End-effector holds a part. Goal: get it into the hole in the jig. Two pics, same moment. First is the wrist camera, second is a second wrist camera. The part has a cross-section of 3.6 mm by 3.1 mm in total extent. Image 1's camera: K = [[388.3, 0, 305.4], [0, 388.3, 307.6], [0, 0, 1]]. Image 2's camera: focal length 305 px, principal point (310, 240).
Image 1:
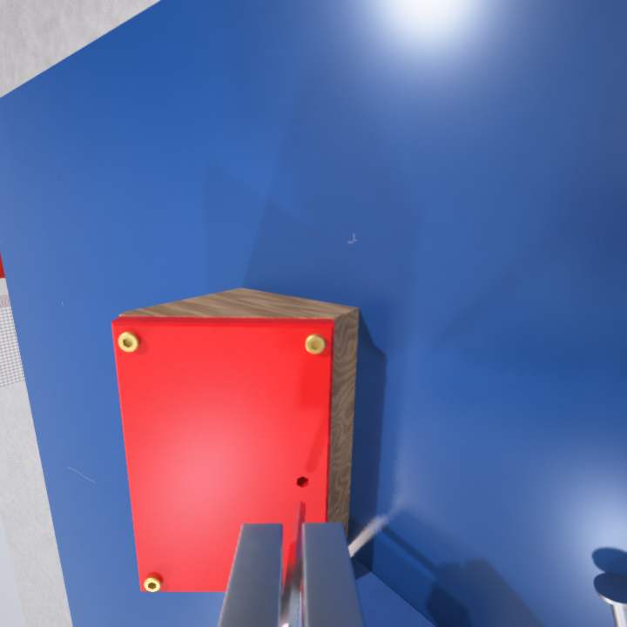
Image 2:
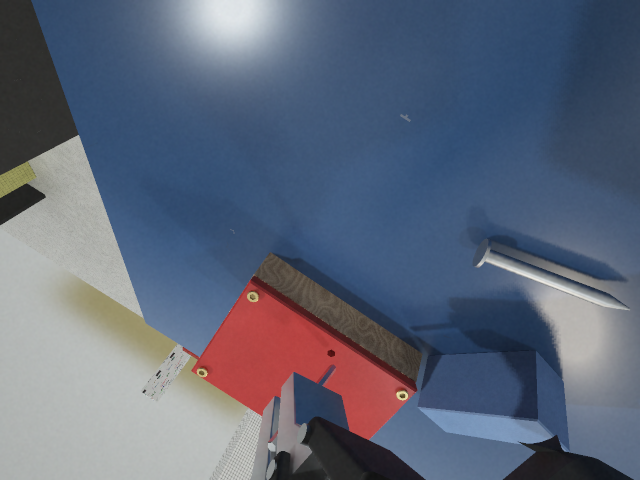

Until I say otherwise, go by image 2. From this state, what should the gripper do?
Swing the part's tail end 18° to the right and 8° further from the camera, pivoting on its leading end. Move the part 1.4 mm to the left and 1.5 mm nearer to the camera. Then push it straight in.
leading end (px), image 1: (300, 506)
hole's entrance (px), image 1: (302, 482)
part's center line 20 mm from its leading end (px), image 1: (297, 538)
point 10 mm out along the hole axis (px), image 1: (302, 504)
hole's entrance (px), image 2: (331, 353)
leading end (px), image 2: (333, 367)
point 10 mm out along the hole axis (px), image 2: (330, 366)
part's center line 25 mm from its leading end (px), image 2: (310, 396)
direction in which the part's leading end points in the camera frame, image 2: [0.42, -0.08, 0.90]
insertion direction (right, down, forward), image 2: [0.12, -0.25, 0.96]
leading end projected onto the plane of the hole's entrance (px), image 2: (333, 356)
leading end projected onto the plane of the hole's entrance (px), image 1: (300, 487)
